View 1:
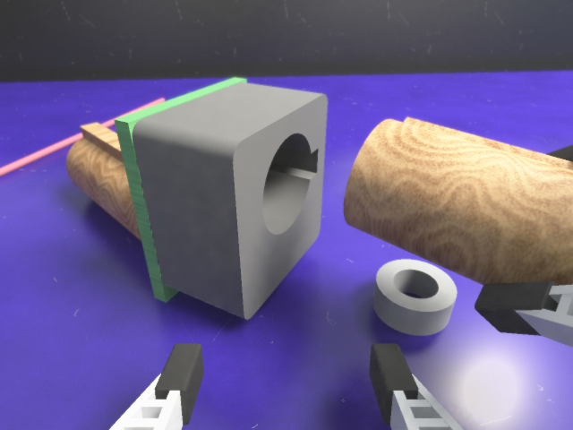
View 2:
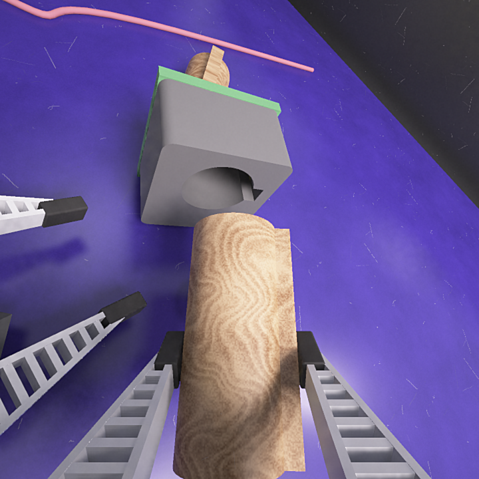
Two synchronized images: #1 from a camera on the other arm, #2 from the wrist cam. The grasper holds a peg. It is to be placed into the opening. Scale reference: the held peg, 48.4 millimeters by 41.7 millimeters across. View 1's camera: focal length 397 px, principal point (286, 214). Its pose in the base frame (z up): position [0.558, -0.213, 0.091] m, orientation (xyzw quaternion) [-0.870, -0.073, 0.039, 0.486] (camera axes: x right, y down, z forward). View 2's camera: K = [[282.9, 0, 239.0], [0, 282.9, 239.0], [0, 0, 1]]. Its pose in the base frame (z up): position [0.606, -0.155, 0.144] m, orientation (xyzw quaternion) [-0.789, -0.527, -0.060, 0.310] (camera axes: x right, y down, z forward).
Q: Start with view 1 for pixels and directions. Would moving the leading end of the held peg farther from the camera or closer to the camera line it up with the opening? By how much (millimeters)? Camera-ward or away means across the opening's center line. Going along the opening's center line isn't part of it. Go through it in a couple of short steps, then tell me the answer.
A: View 1: tip at (372, 174), opening at (289, 184)
View 2: tip at (234, 232), opening at (217, 190)
Let g be the gap along the axis, d the offset away from view 1's camera, and s the offset downward in view 1
s ≈ -11.6 mm
In view 1 it looks 29.2 mm out along the axis: 0.91 g + 0.42 d + 0.02 s = 29.2
In view 2 it looks 5.3 mm across the axis (right is positive): 0.58 d - 0.81 s = 5.3
Solving: g = 35.6 mm, d = -7.1 mm
=> farther, 7.1 mm
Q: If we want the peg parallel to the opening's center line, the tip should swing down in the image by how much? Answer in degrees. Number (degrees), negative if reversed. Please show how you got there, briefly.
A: Tip at (372, 174)
50 mm back along its center line: (516, 226)
If it were straight, that would be at (523, 207)
The difference has a component of 20.5 px down in the image
At about 3.19 px/mm, that's 20.5 / 3.19 = 6.4 mm
Its rear end leans asin(6.4 / 50) = 7° that way, so its tip points up in the image
=> 7
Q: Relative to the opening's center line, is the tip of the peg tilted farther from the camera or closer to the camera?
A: farther
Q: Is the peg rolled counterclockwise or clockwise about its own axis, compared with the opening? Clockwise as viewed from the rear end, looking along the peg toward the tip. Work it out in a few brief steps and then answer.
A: Across its tip, its midline runs from (338, 222) to (402, 132)
Matched to the opening, that would run from (339, 199) to (399, 154)
So it's rolled about 25° counterclockwise
=> counterclockwise
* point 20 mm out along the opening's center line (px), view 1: (332, 195)
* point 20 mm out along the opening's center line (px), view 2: (222, 219)
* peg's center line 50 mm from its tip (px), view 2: (232, 333)
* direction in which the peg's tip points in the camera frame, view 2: [0.01, -0.91, 0.41]
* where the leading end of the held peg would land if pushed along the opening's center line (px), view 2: (225, 176)
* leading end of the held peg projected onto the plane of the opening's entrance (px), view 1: (288, 156)
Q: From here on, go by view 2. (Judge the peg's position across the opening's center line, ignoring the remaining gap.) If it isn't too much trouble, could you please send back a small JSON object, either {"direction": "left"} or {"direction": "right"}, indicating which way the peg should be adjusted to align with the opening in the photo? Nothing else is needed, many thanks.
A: {"direction": "left"}
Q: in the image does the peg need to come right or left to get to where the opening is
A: left
